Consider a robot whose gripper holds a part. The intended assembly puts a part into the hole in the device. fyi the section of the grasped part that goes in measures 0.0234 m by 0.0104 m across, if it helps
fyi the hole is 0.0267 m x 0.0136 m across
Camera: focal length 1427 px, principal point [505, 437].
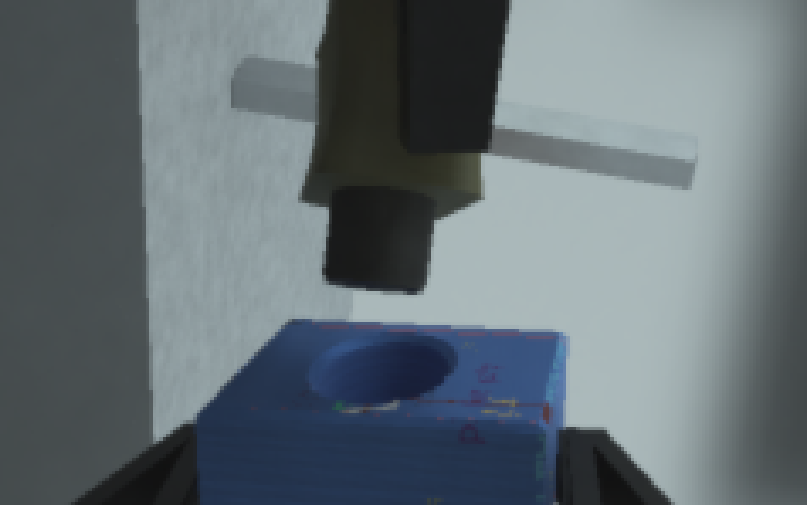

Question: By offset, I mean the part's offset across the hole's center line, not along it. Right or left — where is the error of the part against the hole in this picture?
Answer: Left
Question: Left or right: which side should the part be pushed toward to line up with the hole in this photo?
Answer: right
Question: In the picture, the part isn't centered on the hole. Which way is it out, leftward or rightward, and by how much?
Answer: Leftward, 1.2 mm
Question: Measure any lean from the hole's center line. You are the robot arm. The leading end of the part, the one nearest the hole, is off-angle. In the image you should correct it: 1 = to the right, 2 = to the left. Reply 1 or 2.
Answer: 1
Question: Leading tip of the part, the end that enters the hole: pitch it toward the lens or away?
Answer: Away
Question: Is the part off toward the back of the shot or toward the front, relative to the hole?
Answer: Toward the front
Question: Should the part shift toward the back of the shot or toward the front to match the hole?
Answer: Toward the back
